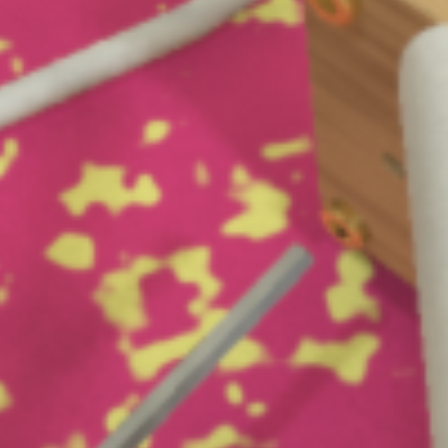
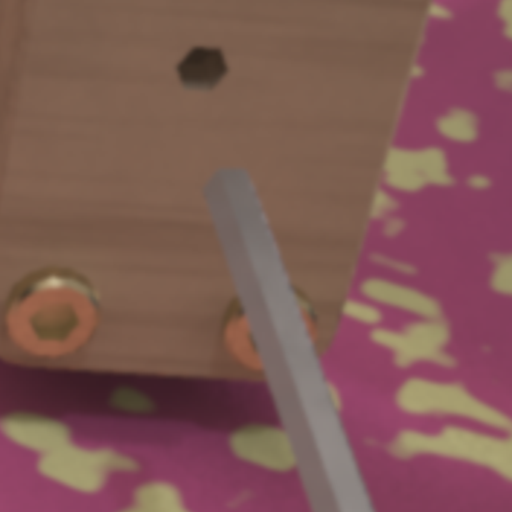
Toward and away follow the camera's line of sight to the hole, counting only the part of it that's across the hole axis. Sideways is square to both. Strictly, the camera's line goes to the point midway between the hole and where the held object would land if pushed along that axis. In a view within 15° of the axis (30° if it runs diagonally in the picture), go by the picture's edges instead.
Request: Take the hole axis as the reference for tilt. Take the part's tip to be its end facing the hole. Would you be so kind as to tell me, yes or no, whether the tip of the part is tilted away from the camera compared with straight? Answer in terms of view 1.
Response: No
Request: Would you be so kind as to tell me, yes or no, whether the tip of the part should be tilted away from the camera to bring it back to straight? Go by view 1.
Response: Yes
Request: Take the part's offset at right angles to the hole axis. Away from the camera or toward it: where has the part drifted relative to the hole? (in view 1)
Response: Away from it
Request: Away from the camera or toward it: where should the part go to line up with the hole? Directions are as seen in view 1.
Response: Toward it
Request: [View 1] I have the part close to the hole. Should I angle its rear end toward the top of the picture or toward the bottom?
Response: Top
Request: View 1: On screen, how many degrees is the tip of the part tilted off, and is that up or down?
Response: 2°, up
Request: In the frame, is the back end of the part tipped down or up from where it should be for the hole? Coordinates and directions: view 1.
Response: down
